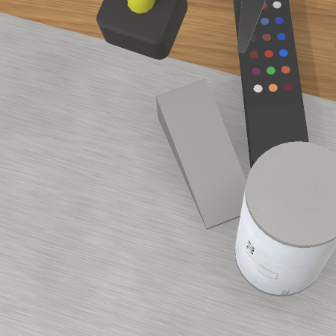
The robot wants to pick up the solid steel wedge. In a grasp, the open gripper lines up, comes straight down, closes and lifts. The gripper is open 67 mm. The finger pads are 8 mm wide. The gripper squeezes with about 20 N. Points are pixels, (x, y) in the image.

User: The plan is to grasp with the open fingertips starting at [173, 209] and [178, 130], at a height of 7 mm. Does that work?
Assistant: No
